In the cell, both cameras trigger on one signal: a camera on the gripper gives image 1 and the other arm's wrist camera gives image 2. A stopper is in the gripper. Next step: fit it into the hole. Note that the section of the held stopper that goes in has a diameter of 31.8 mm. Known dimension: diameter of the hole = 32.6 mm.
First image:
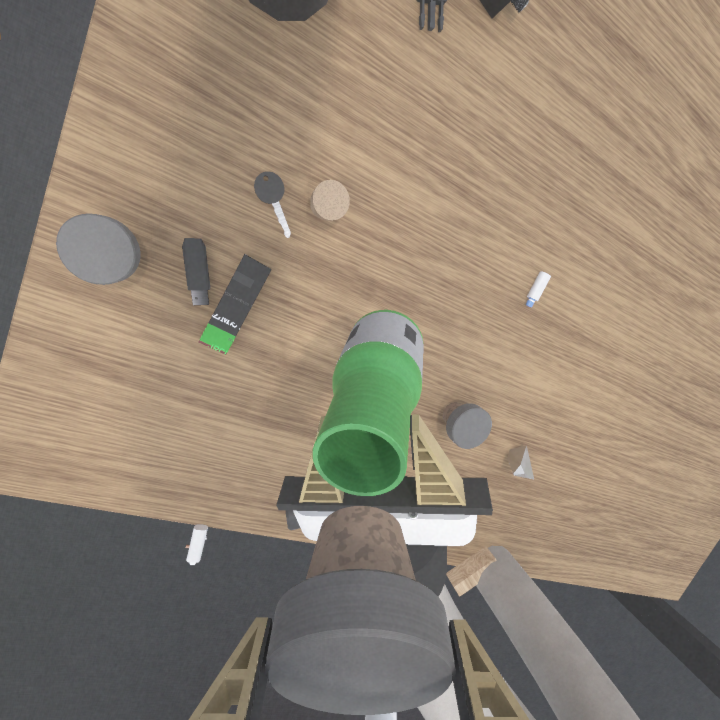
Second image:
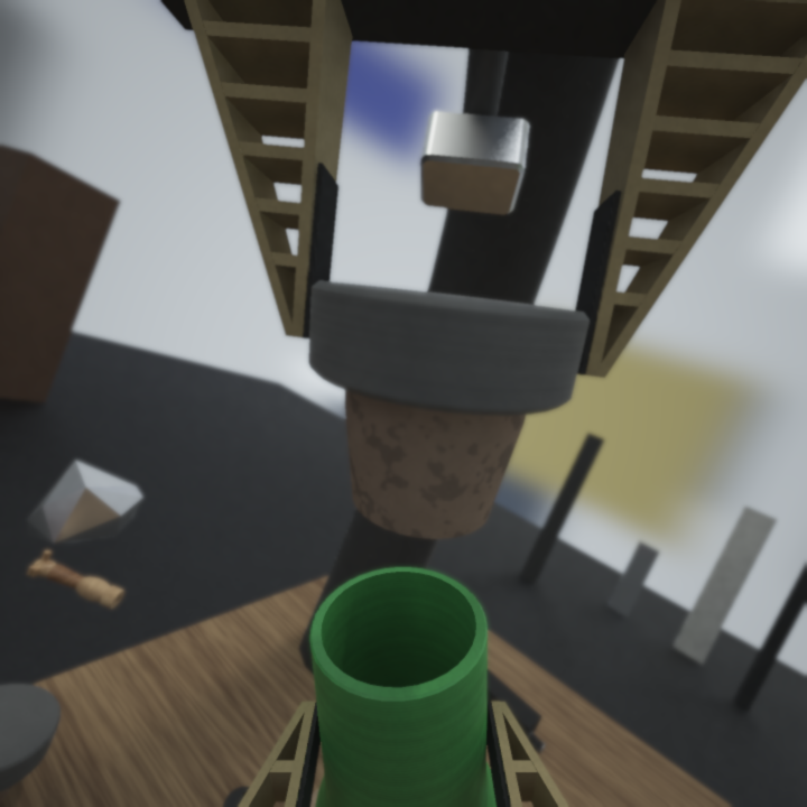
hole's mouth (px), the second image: (398, 619)
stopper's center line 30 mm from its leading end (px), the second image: (442, 342)
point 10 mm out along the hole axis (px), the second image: (396, 578)
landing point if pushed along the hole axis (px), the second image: (424, 626)
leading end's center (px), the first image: (361, 532)
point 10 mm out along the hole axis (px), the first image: (353, 482)

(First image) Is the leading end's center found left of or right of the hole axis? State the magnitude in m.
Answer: right, 0.0058 m
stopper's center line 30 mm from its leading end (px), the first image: (360, 641)
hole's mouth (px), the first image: (358, 462)
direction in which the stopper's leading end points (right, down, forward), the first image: [0.01, -0.51, 0.86]
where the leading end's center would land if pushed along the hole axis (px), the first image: (372, 467)
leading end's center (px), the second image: (420, 498)
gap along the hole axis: 0.0288 m

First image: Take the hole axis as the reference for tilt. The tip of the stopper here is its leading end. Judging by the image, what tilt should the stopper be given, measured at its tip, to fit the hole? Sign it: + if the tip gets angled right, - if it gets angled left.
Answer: 9°
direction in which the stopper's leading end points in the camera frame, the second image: [-0.11, 0.96, 0.27]
